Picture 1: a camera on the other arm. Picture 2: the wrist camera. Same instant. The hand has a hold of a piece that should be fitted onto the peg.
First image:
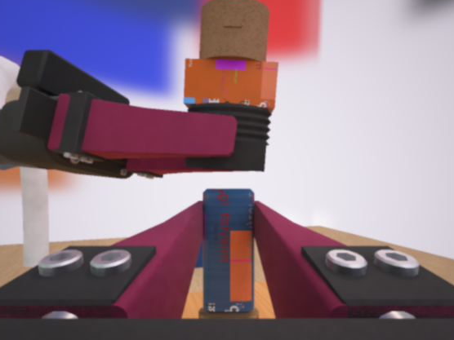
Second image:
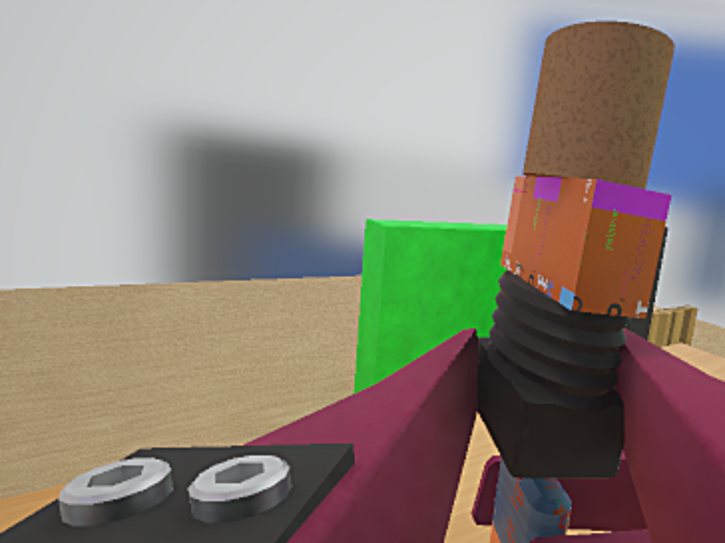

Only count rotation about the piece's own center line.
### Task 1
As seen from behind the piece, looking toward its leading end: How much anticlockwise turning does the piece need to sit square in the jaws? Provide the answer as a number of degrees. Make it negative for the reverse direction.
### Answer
-19
